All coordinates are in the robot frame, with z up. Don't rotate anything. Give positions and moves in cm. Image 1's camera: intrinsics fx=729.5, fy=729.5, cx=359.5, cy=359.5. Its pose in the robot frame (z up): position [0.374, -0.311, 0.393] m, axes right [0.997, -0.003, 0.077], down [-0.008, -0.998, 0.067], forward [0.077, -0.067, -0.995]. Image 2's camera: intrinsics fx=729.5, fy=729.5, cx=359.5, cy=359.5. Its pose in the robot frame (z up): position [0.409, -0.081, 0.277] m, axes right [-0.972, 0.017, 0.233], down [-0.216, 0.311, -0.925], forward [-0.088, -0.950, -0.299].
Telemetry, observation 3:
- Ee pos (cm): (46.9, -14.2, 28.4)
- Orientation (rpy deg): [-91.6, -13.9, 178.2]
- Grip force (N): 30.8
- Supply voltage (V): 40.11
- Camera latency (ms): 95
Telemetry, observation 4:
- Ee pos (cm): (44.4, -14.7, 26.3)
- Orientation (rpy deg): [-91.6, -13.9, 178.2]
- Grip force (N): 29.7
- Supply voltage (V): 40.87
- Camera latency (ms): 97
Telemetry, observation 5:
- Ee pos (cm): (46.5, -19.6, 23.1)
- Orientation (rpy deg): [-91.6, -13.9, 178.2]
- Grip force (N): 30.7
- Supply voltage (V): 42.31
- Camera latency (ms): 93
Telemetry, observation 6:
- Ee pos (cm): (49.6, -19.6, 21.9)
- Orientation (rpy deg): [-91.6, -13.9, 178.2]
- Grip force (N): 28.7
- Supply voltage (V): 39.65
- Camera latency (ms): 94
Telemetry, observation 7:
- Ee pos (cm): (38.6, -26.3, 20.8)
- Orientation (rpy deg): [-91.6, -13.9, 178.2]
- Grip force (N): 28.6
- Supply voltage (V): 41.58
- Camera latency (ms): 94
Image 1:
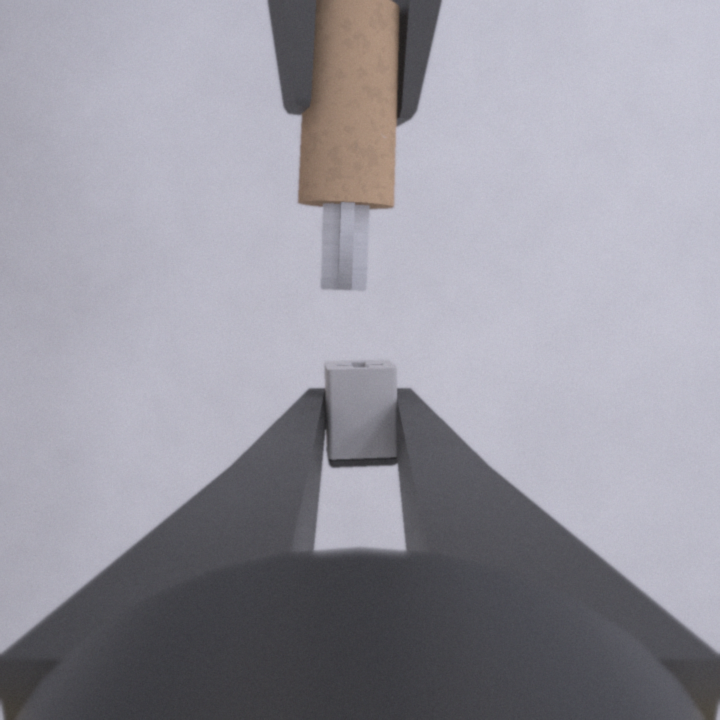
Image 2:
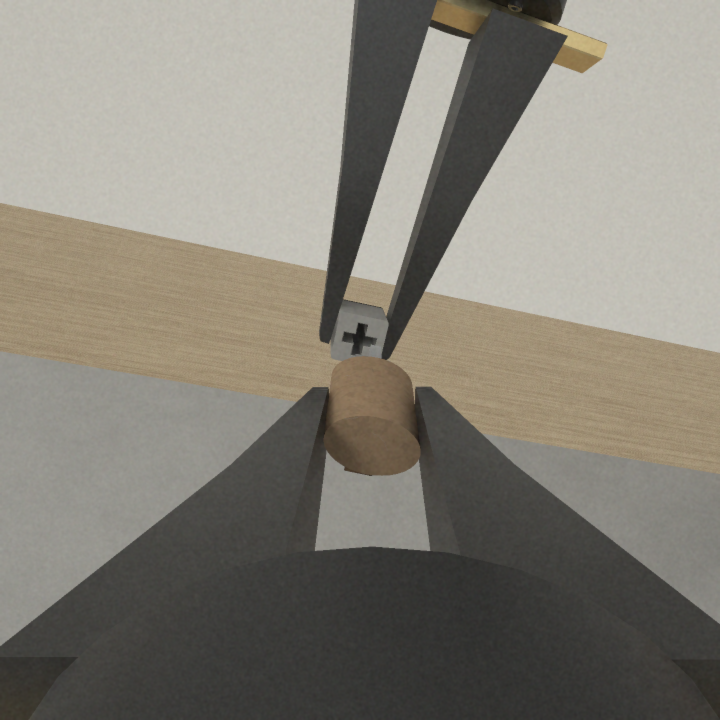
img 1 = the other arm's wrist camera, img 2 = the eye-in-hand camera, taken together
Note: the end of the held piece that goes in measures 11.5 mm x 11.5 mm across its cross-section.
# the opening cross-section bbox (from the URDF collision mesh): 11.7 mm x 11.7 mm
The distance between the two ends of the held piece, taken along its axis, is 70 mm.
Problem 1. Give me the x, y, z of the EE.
(38.6, -26.3, 20.8)
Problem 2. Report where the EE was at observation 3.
(46.9, -14.2, 28.4)
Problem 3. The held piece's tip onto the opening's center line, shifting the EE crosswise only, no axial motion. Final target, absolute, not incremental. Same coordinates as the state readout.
(39.0, -26.3, 21.0)
